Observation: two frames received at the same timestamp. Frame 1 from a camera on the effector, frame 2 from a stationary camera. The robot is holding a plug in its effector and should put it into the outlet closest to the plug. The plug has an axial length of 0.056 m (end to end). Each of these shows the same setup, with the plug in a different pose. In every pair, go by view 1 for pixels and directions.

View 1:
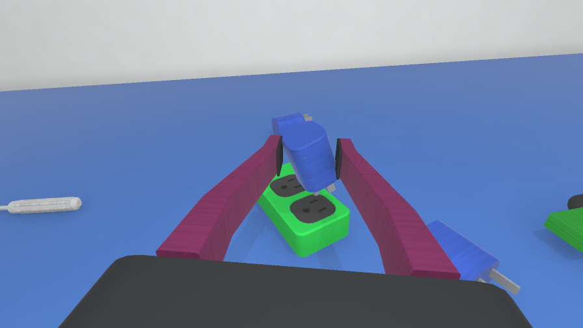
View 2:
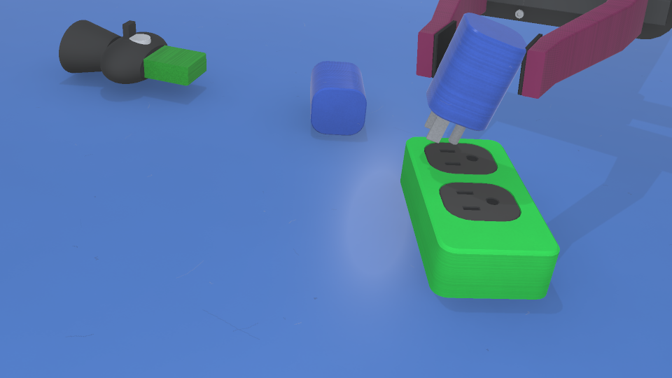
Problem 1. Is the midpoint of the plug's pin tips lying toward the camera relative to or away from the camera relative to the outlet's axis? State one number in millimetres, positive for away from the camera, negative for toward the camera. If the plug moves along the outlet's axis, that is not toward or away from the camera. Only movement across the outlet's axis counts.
8

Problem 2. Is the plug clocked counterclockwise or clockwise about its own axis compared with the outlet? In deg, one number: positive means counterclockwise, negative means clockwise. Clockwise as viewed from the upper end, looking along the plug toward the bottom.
-6
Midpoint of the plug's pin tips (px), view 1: [322, 190]

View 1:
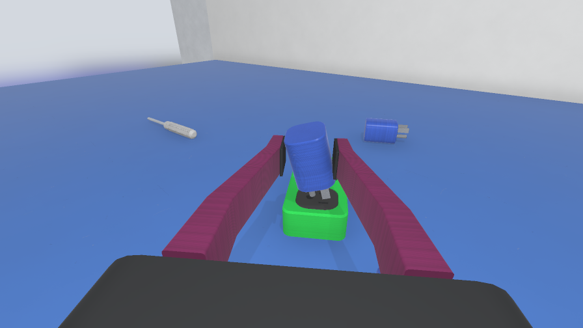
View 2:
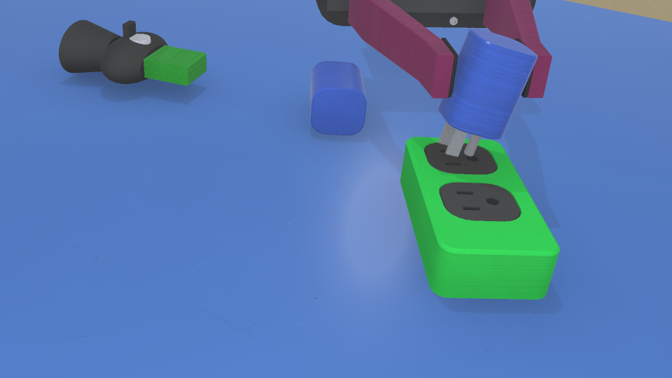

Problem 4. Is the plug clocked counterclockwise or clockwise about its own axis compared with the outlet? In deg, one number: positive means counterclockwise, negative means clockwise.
3
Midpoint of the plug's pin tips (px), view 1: [319, 194]
